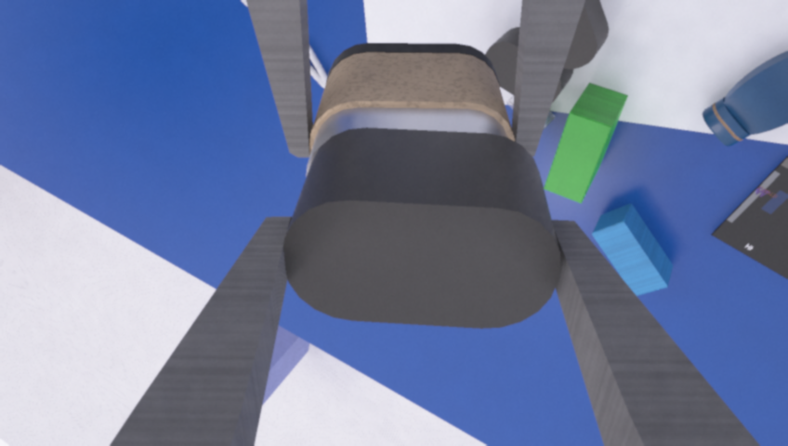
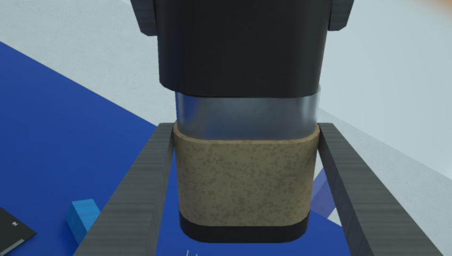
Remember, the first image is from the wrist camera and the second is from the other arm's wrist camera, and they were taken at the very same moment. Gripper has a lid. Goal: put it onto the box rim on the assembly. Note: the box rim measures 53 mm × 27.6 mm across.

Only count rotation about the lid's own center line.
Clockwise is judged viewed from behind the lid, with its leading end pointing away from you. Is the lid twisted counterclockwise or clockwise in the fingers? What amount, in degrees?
0.1° clockwise
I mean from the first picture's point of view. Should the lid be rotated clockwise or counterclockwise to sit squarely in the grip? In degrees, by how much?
0.1° counterclockwise
